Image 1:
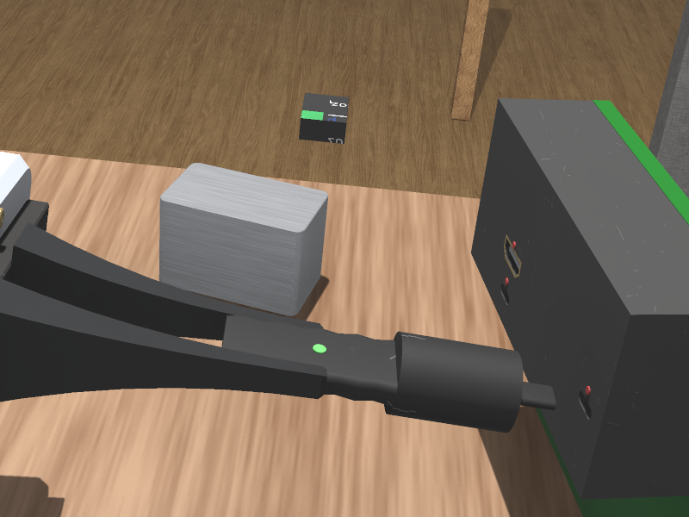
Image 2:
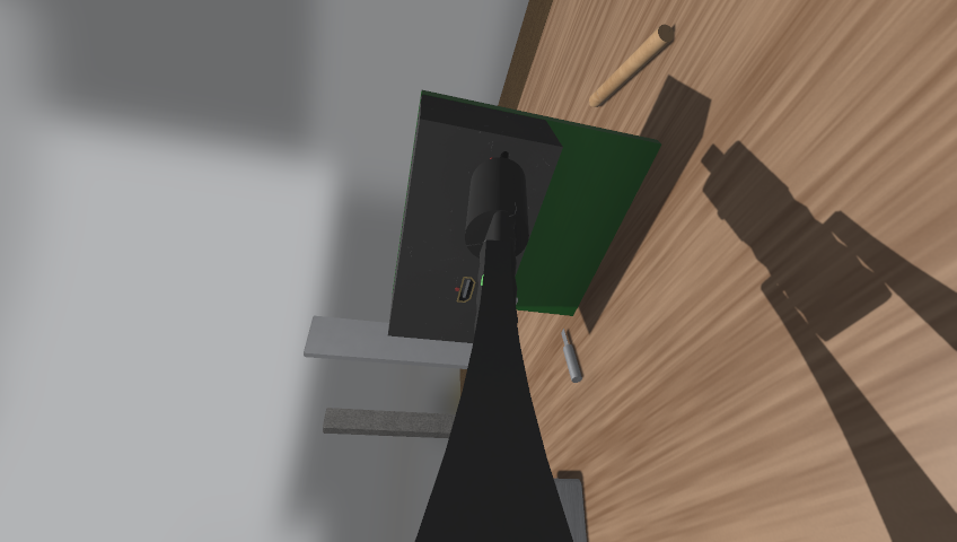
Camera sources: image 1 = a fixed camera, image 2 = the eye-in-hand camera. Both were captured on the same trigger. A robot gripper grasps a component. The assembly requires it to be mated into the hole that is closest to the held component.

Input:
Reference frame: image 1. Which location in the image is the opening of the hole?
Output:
x=584, y=405
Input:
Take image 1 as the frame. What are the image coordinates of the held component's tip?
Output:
x=552, y=398
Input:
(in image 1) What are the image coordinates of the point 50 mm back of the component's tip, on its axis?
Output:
x=341, y=364
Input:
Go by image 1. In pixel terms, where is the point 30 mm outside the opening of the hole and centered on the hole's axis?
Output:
x=461, y=407
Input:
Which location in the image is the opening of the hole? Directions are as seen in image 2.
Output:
x=503, y=162
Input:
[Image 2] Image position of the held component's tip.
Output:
x=498, y=167
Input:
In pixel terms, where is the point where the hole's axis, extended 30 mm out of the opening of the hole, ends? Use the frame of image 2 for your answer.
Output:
x=515, y=202
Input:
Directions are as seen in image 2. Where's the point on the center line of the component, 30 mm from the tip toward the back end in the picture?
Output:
x=497, y=220
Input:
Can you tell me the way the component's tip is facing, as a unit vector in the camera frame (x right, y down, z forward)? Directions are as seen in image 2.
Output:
[0.05, -0.70, 0.72]
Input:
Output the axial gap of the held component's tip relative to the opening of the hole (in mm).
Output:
9.0 mm
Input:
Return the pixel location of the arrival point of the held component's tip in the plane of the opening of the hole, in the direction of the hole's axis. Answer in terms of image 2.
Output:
x=495, y=157
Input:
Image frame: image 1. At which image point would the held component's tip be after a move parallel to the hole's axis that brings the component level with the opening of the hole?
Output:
x=589, y=397
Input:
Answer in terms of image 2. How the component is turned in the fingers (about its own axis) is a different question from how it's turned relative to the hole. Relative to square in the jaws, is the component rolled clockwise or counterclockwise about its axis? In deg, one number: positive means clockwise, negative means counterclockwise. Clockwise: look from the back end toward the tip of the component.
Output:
13
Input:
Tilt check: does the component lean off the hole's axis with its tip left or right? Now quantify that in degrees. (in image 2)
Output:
right, 9 degrees
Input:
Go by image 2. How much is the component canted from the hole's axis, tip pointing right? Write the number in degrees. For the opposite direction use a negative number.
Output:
9
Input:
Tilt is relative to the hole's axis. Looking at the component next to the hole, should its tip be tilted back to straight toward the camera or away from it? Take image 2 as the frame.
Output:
Its tip should be tilted back away from the camera.
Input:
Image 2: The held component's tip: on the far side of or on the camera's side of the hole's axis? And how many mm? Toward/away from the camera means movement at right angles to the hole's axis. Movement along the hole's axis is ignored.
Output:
camera's side, 3.0 mm
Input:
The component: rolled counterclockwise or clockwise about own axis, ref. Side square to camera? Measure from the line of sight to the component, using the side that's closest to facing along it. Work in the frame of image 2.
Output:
clockwise
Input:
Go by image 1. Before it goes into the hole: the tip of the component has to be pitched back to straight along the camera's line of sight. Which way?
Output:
Away from the lens
